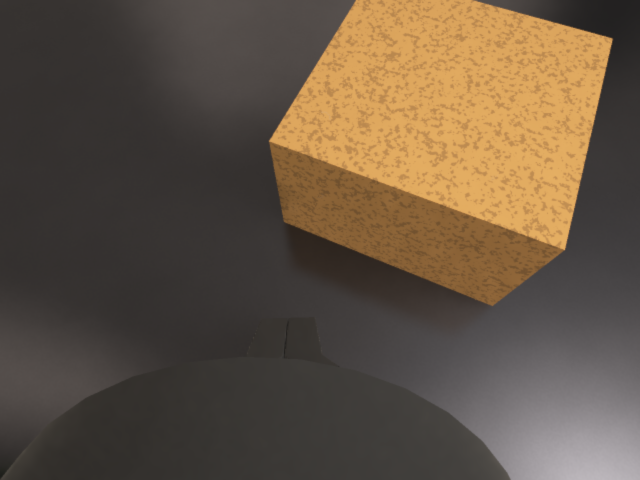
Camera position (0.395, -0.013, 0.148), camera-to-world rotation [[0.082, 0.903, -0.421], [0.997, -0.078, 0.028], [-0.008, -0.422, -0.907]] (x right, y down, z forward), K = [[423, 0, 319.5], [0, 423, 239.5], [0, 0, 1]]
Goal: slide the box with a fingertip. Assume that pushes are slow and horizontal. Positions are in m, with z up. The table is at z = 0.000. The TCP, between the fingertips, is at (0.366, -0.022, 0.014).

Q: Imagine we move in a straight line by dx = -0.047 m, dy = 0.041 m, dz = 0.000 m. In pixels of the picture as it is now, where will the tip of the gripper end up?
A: (394, 199)

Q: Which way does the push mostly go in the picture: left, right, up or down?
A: up

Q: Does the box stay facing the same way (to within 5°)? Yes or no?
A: Yes
